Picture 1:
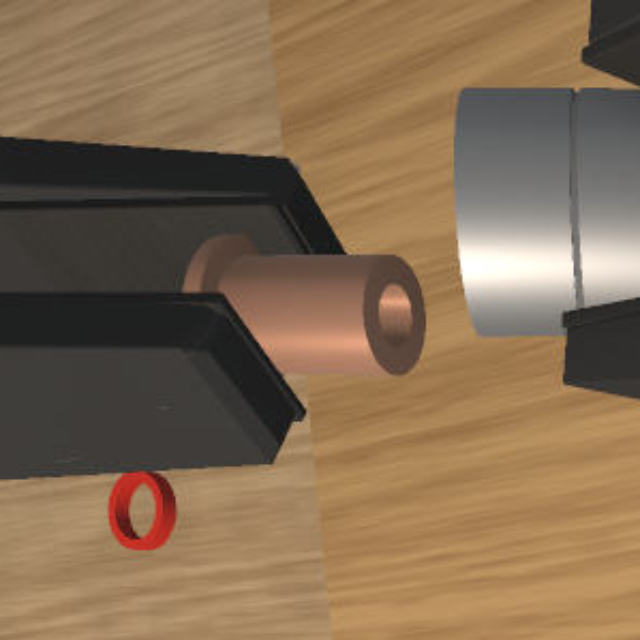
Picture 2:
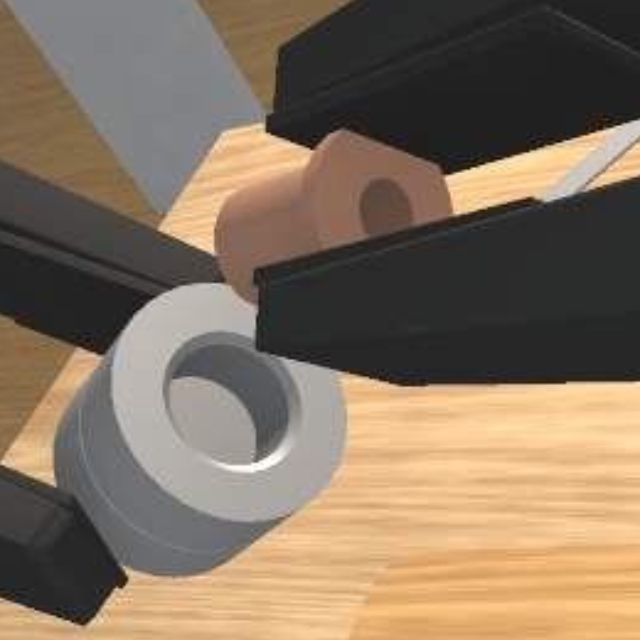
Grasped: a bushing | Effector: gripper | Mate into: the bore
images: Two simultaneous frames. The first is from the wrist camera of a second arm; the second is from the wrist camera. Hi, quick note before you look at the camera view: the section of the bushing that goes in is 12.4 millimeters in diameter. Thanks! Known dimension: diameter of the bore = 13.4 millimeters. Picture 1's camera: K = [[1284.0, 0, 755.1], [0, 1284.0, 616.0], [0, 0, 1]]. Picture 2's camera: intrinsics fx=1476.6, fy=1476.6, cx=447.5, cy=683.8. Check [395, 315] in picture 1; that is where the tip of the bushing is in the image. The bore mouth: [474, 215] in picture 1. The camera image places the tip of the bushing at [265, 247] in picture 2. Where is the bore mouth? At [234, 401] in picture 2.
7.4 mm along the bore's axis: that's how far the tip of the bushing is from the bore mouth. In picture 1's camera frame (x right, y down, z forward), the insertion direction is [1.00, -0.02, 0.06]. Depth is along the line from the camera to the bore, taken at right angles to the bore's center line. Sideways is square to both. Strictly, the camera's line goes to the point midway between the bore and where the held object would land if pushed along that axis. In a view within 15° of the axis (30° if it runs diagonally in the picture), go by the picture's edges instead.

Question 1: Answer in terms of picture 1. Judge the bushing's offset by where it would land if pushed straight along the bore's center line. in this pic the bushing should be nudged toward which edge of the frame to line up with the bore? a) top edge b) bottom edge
a
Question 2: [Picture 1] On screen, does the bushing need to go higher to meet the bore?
Yes
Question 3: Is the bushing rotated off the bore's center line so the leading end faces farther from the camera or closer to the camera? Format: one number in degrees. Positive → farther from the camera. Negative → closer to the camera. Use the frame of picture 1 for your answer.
-19
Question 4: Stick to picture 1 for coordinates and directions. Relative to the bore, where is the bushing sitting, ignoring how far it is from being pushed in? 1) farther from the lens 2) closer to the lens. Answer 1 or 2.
2
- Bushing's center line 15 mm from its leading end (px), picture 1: [271, 315]
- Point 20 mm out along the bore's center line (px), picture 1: [289, 215]
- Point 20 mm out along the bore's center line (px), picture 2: [311, 325]
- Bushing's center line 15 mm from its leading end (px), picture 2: [356, 222]
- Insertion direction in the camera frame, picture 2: [-0.48, 0.19, 0.86]
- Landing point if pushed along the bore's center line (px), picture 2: [239, 278]
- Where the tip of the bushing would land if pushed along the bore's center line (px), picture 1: [467, 315]
